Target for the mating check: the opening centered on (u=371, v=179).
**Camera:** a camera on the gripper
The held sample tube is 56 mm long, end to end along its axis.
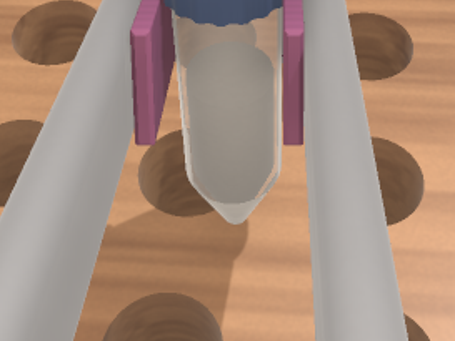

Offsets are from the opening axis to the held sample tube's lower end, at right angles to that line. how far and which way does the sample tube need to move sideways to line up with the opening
21 mm right
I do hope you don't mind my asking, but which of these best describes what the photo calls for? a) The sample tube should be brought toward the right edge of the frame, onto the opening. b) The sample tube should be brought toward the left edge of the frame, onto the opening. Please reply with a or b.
a
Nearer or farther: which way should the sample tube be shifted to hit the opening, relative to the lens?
Farther
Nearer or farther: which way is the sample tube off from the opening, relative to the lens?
Nearer
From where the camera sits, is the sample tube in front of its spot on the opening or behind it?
in front
